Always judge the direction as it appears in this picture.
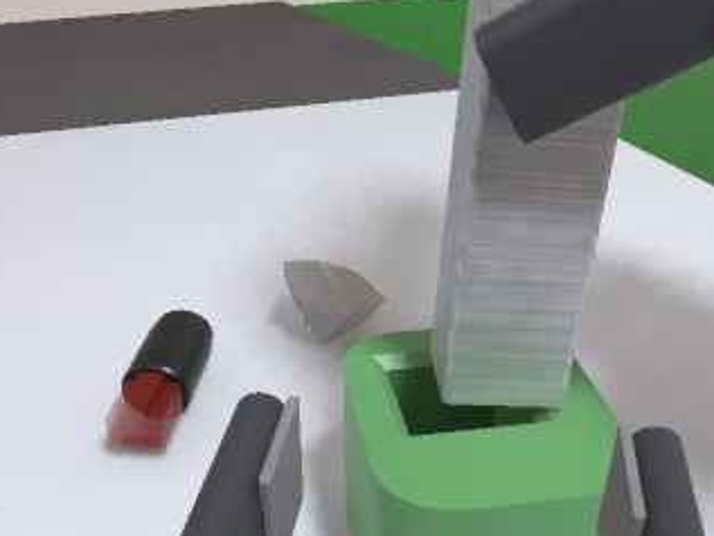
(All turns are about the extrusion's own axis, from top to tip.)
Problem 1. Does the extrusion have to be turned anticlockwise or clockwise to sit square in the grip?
Clockwise
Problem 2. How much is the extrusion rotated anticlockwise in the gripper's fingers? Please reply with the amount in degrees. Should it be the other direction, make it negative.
17.2
